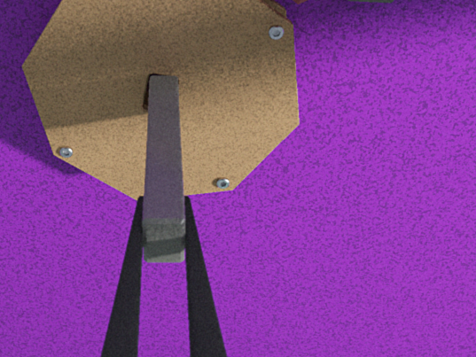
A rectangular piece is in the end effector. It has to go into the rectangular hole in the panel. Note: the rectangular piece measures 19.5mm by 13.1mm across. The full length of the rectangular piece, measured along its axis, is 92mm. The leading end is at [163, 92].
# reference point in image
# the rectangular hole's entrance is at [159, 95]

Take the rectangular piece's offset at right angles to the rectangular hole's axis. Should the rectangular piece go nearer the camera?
No
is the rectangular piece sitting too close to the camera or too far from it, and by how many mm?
too close to the camera, 1.9 mm
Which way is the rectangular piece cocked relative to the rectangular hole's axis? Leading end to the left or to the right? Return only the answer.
Left
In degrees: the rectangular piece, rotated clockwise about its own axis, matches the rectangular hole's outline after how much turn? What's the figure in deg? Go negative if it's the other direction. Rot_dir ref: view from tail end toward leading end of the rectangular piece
12
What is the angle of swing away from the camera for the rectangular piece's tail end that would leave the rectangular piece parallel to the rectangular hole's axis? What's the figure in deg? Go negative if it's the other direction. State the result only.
-1
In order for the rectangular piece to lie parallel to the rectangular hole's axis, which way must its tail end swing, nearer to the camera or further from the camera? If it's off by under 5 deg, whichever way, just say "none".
none
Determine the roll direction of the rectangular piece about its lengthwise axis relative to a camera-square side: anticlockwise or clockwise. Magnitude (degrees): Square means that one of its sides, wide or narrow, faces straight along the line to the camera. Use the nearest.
0 deg
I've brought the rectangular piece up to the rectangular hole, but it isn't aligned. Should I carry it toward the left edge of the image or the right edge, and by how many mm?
The left edge, 1.8 mm
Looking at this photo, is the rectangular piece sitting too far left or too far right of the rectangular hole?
It's sitting too far right.
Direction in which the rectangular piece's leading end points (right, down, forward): [0.00, -0.51, 0.86]
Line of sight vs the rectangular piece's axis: 31 deg
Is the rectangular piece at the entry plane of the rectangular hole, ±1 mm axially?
Yes
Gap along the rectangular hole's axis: 0.6 mm
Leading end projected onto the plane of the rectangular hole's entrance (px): [163, 91]
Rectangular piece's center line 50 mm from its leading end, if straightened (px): [157, 156]
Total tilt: 3 deg
